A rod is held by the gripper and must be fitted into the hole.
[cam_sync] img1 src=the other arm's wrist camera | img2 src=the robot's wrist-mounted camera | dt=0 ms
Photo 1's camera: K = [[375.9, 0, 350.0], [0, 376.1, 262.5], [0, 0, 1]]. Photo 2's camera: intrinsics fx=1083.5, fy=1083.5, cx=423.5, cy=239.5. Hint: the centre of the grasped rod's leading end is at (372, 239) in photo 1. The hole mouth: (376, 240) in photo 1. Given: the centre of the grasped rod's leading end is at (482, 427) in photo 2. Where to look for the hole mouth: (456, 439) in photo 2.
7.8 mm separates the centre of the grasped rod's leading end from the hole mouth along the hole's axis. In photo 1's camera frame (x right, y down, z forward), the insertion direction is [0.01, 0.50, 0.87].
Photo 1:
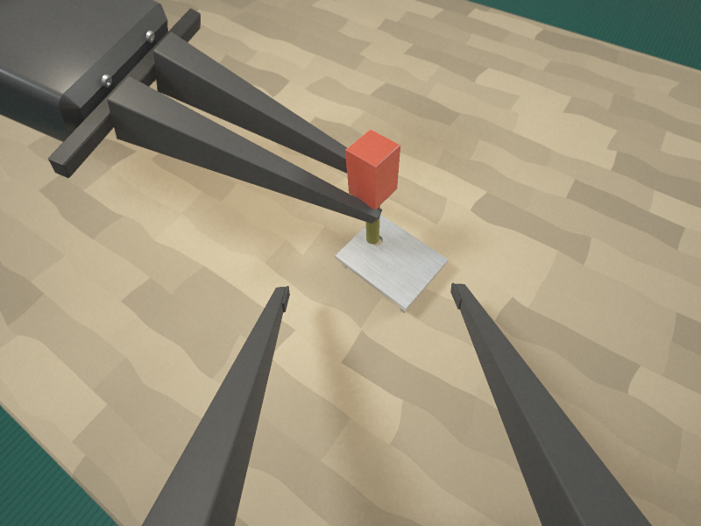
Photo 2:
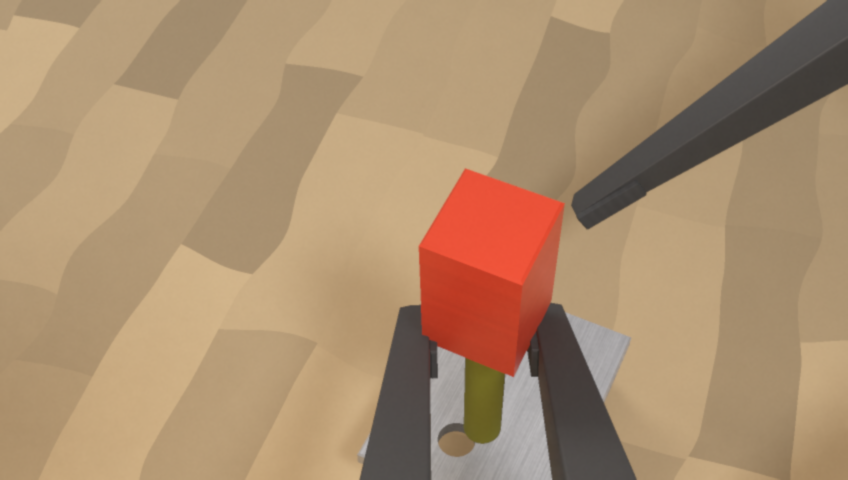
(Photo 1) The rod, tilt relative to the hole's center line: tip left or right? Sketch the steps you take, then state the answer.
Tip at (372, 239)
50 mm back along its center line: (372, 180)
If it were straight, that would be at (376, 182)
The difference has a component of 4.1 px left
At about 2.05 px/mm, that's 4.1 / 2.05 = 2.0 mm
Its back end leans asin(2.0 / 50) = 2° that way, so its tip points right
=> right
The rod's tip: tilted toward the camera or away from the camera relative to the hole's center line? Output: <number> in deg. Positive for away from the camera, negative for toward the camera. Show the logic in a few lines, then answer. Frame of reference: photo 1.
If it were straight, the rod would be seen about 33° from end-on
It's seen about 35° from end-on
Its back end leans 35 - 33 = 2° away from the camera, so its tip points toward the camera
=> -2
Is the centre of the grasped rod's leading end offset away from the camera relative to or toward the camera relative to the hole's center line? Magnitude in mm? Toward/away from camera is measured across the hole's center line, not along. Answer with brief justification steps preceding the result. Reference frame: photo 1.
Photo 1: tip at (372, 239), hole at (376, 240)
Photo 2: tip at (482, 427), hole at (456, 439)
Let g be the gap along the axis, d the offset away from photo 1's camera, and s the offset to the right in photo 1
s ≈ -2.3 mm
In photo 1 it looks 0.2 mm out along the axis: 0.55 g + 0.84 d + 0.01 s = 0.2
In photo 2 it looks 5.2 mm across the axis (right is positive): -0.97 d - 0.23 s = 5.2
Solving: g = 7.8 mm, d = -4.8 mm
=> 4.8 mm toward
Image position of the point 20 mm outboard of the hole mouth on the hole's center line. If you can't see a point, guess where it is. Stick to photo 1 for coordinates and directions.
(378, 221)
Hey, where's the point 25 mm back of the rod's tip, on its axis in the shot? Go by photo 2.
(485, 368)
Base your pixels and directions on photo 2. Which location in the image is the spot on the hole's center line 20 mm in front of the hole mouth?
(459, 391)
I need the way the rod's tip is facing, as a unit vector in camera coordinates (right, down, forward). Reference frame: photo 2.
[0.02, 0.59, 0.80]
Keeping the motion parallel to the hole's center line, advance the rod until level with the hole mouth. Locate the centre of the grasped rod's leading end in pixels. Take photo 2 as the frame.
(480, 445)
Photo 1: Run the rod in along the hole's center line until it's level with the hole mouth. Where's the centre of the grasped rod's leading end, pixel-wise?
(372, 246)
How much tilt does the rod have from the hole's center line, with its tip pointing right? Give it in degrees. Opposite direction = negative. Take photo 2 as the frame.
1
